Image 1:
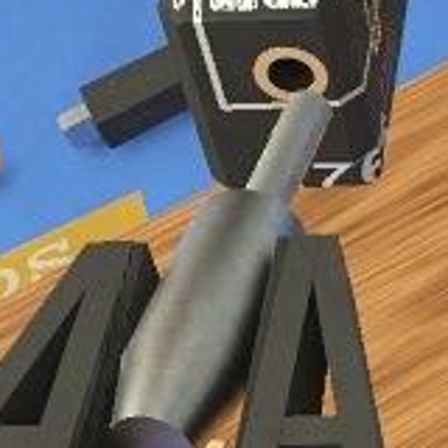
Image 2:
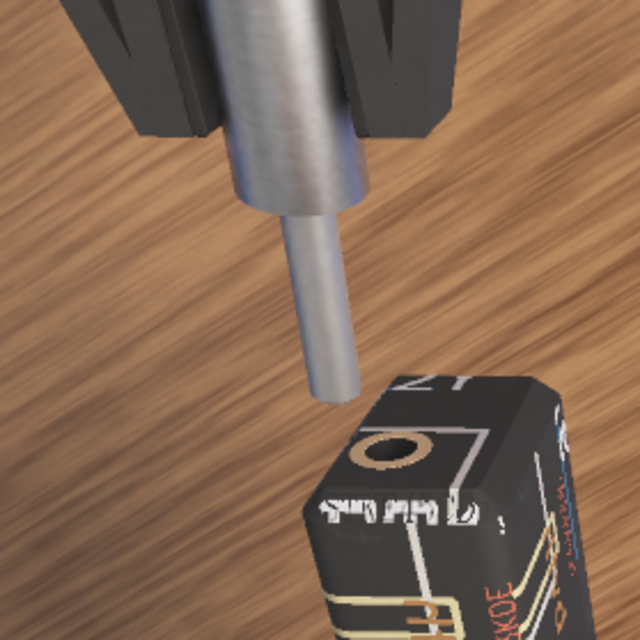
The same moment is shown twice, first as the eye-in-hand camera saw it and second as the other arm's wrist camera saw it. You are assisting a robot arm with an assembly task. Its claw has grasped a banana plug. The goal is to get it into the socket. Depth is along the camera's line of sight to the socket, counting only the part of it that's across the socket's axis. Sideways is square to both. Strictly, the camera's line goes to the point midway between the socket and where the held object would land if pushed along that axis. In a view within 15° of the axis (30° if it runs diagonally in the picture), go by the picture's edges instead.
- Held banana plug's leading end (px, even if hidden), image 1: (312, 104)
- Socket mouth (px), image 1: (290, 74)
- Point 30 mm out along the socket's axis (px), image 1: (237, 323)
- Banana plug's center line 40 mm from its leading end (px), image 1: (160, 426)
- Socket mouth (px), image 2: (391, 449)
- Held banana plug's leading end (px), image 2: (336, 395)
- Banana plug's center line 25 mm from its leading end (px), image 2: (287, 91)
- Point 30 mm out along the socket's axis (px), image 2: (308, 77)
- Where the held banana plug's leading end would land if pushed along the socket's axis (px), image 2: (351, 456)
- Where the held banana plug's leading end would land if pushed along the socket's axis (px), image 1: (320, 63)
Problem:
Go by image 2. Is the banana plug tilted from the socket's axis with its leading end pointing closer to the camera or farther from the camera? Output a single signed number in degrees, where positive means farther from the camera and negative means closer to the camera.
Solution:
9
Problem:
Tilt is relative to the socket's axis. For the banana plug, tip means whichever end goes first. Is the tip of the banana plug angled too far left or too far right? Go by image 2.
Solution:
Too far left
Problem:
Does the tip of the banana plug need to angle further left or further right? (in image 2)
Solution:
Further right
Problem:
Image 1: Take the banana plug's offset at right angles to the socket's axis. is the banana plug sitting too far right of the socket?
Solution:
yes
